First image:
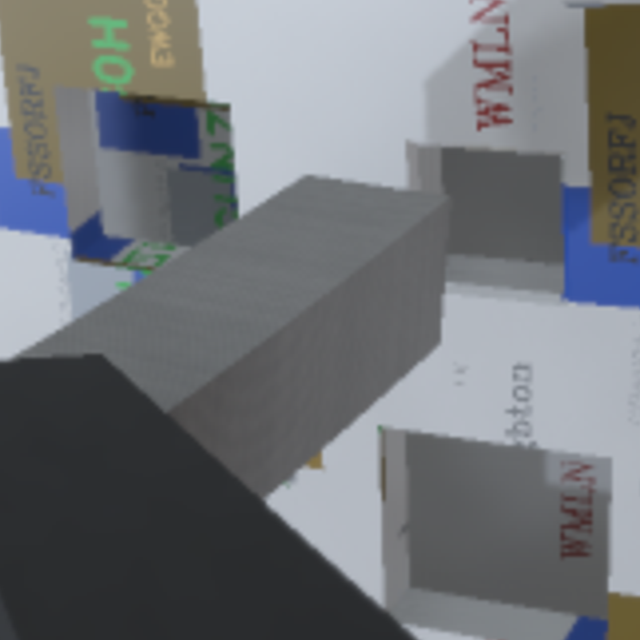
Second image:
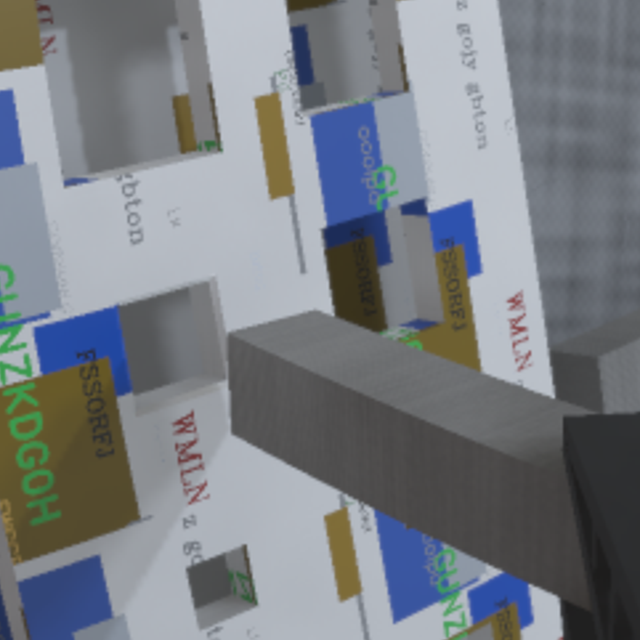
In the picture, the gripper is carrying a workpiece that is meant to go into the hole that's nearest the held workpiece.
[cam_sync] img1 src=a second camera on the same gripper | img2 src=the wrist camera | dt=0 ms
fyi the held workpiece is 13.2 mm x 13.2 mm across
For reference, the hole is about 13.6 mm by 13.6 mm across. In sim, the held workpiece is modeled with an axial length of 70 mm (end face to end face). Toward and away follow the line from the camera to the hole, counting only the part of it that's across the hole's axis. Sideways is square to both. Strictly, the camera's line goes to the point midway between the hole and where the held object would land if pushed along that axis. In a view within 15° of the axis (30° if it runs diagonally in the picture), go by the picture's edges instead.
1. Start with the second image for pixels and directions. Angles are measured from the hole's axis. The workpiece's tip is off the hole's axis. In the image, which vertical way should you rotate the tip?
Down
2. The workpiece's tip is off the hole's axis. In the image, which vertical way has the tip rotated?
Up
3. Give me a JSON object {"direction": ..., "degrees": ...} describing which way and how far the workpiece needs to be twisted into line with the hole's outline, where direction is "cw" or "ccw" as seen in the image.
{"direction": "ccw", "degrees": 3}
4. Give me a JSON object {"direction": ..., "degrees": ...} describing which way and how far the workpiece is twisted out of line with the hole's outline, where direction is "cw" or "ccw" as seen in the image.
{"direction": "cw", "degrees": 3}
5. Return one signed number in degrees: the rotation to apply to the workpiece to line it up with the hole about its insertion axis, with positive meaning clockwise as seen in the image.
-3
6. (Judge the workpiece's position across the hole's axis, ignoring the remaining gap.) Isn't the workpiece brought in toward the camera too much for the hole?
No
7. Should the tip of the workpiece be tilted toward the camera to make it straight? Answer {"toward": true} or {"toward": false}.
{"toward": false}
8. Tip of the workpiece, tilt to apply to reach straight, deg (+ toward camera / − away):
-4°
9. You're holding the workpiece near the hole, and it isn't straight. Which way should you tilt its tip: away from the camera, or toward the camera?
away
